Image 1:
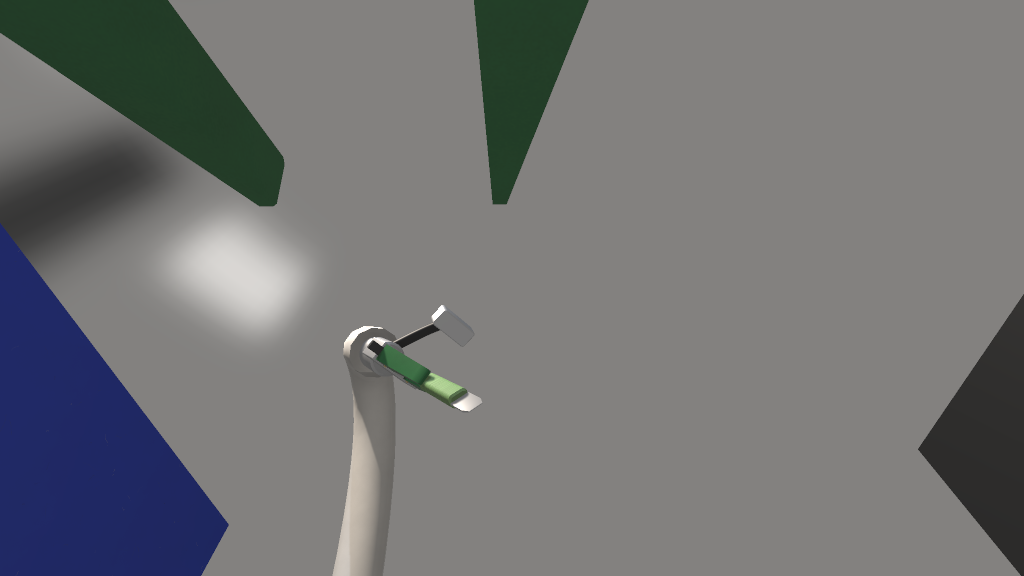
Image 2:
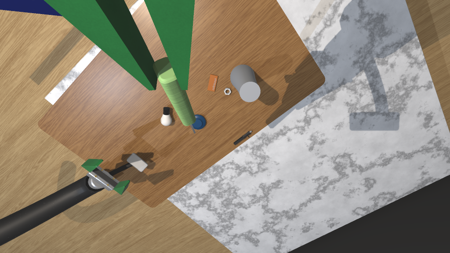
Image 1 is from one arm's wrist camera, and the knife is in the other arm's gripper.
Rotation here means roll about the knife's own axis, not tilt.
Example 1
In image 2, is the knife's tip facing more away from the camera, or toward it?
away
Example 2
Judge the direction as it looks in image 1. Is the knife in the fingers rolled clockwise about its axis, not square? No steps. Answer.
yes
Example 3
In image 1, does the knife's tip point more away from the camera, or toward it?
toward
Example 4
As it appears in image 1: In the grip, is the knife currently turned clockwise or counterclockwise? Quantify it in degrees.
clockwise, 27°
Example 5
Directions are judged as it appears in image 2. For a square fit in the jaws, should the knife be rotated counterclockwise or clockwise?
clockwise
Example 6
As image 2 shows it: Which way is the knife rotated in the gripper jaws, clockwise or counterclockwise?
counterclockwise
